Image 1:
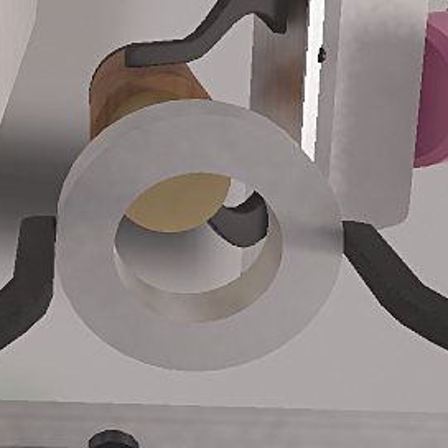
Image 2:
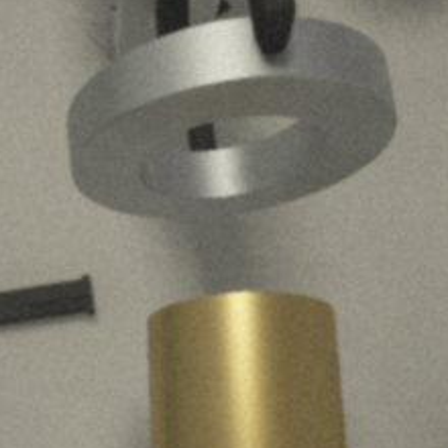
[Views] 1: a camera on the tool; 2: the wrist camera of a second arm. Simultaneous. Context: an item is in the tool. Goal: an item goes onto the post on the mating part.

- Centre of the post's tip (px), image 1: (169, 175)
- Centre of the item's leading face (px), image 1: (189, 224)
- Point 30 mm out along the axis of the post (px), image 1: (191, 241)
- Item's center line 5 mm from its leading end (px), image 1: (194, 239)
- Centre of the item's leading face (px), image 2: (229, 161)
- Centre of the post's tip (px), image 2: (238, 319)
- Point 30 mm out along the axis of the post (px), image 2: (227, 122)
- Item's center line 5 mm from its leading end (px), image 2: (225, 129)
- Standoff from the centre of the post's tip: 23.5 mm
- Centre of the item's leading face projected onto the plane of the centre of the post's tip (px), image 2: (238, 318)
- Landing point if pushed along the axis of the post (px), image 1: (172, 175)
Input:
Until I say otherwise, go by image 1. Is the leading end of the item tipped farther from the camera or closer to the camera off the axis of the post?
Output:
Closer
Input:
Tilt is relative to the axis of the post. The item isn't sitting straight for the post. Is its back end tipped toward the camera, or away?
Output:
Away
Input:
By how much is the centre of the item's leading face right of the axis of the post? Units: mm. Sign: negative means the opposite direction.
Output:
0.5
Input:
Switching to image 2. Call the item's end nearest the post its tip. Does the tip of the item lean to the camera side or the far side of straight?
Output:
It leans to the far side, by 2°.
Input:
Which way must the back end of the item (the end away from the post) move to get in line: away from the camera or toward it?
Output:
Away from the camera
